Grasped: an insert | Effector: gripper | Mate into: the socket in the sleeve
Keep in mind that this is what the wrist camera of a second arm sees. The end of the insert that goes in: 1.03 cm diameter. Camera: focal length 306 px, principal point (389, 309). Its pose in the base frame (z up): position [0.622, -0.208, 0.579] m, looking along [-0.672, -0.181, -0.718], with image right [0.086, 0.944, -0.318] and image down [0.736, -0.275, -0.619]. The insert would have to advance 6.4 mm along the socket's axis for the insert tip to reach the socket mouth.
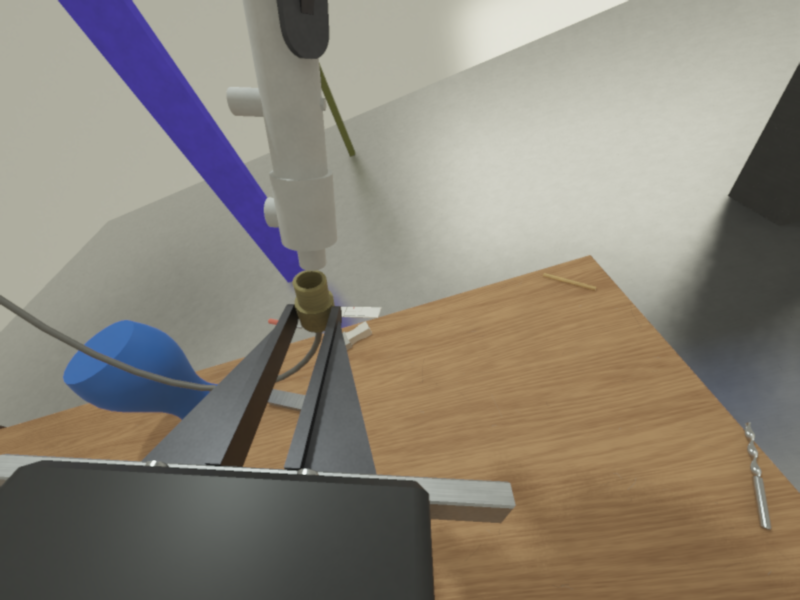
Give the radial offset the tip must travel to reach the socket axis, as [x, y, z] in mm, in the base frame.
[1.5, -2.3, 0.8]

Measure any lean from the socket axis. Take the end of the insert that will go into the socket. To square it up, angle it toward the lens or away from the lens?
Away from the lens

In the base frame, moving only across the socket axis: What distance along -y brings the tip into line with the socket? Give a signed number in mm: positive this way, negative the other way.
2.3

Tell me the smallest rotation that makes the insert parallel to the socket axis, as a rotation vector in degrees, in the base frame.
[2, 10, -4]

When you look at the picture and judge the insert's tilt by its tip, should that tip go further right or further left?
The tip should go further right.

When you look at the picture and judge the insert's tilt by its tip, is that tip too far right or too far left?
The tip is too far left.
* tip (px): (313, 264)
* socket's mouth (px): (309, 279)
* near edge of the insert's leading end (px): (314, 270)
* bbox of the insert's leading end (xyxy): [300, 258, 325, 270]
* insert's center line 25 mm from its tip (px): (304, 199)
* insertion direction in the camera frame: [-0.02, 0.68, 0.74]
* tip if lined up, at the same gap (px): (306, 267)
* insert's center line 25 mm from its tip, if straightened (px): (300, 205)
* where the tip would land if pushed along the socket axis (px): (315, 277)
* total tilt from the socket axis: 11 degrees
